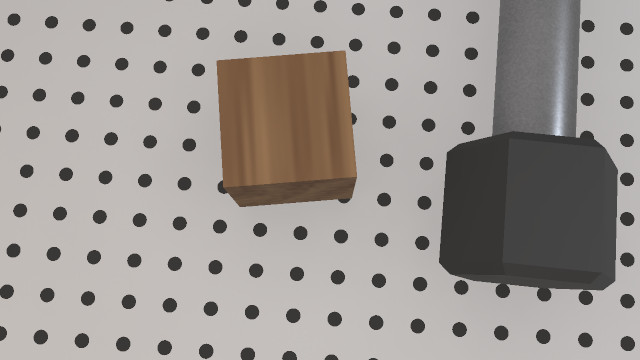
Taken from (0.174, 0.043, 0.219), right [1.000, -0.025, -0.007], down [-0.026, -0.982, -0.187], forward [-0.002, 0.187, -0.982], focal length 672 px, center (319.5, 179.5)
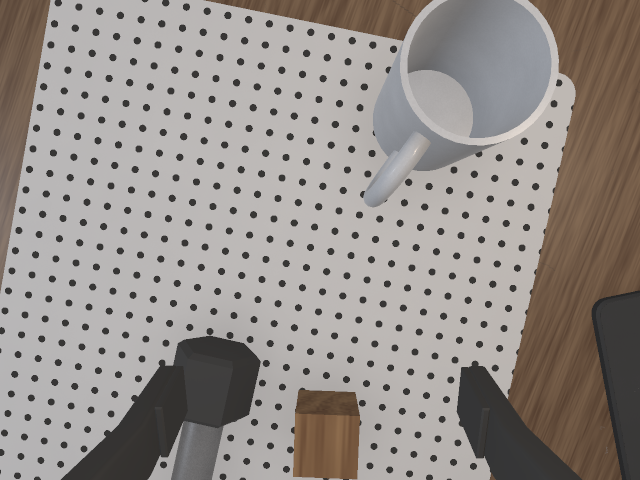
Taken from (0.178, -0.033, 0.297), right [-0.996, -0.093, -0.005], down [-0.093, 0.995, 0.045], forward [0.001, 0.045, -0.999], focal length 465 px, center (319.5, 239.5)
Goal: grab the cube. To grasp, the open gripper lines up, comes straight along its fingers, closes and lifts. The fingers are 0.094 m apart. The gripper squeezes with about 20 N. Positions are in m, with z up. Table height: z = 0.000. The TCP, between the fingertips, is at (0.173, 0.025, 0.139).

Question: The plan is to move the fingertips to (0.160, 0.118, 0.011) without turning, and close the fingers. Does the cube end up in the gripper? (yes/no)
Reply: yes

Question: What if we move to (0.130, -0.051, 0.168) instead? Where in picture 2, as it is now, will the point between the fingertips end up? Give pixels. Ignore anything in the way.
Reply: (503, 171)

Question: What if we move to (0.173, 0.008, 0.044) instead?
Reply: (325, 295)
